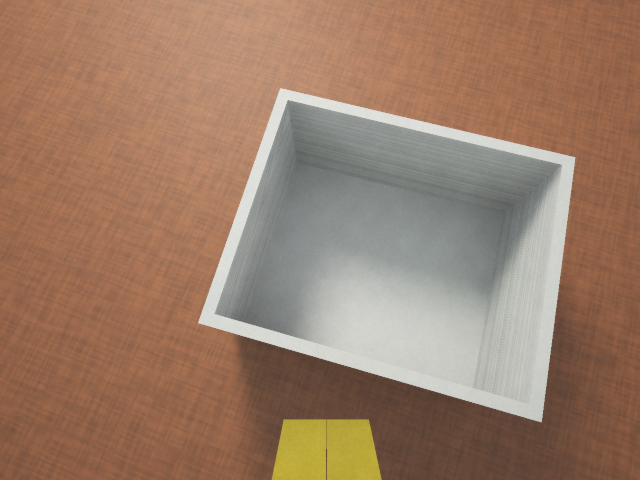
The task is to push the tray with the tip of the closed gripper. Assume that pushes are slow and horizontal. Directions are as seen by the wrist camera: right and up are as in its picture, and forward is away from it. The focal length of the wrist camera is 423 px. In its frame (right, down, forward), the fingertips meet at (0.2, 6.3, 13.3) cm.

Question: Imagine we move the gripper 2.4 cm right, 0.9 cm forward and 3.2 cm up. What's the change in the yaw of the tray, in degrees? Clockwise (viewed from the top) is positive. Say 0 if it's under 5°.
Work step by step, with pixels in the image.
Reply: The push goes from (326, 440) to (397, 332).
In the image, it goes mostly up.
The center of mass is at (383, 259). Projected to the push's height, it's at (390, 245).
The push's line passes right of the center of mass.
Pushing up, right of the center of mass, turns it counterclockwise.
Answer: -15
